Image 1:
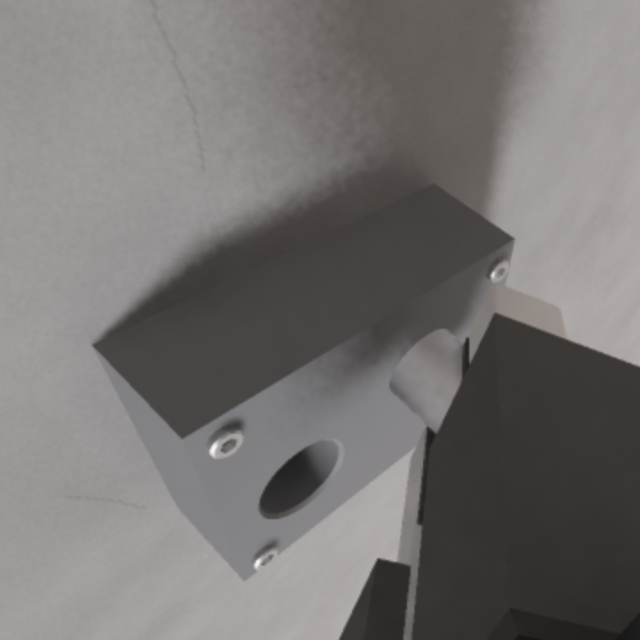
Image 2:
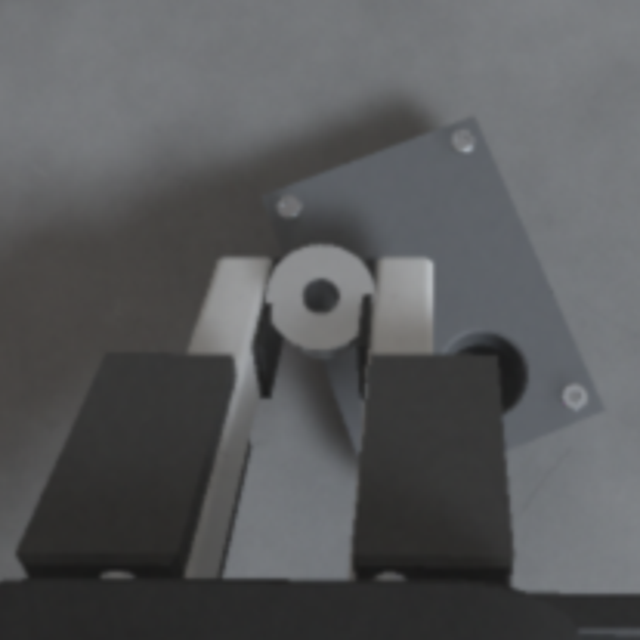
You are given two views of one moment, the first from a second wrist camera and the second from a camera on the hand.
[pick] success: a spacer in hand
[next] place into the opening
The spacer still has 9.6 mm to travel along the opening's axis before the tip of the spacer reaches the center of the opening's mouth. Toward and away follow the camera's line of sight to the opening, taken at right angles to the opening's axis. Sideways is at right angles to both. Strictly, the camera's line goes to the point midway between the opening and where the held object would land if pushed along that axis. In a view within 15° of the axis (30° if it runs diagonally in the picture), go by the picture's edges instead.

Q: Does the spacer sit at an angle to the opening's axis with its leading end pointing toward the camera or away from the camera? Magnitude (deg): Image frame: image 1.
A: Toward, 6.1 degrees

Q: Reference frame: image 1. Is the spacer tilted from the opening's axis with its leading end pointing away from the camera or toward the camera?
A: Toward

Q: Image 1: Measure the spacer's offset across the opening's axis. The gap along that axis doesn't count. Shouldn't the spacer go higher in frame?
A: No

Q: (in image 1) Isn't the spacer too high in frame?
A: Yes

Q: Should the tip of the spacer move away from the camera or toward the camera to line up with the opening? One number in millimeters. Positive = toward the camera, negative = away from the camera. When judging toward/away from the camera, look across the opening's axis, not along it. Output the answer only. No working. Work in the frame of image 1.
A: -17.7

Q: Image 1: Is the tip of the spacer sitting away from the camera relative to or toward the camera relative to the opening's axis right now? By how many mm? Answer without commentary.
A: Toward, 17.7 mm

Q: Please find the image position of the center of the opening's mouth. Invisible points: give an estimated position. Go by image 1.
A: [303, 479]

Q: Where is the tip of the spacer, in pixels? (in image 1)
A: [420, 361]

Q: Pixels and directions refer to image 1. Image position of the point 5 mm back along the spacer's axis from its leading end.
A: [439, 378]

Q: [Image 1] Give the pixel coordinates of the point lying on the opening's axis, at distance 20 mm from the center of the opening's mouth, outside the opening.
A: [369, 543]

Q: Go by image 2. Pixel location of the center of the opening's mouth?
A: [482, 373]

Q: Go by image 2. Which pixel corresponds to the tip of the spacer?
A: [325, 324]

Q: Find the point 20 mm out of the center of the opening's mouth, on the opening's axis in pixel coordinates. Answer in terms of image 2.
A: [487, 361]

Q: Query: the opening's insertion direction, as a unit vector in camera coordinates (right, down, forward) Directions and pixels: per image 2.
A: [0.02, 0.22, 0.97]

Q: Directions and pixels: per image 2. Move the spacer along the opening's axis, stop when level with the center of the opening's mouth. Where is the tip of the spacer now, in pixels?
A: [331, 332]

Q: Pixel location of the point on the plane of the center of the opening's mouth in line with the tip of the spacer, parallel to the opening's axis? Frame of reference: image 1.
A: [385, 332]

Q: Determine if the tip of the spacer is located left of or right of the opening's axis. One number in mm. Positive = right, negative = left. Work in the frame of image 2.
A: -35.2

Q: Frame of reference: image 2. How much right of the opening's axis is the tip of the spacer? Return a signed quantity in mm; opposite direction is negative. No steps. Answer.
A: -35.2

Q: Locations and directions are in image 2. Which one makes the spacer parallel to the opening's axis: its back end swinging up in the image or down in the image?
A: Down
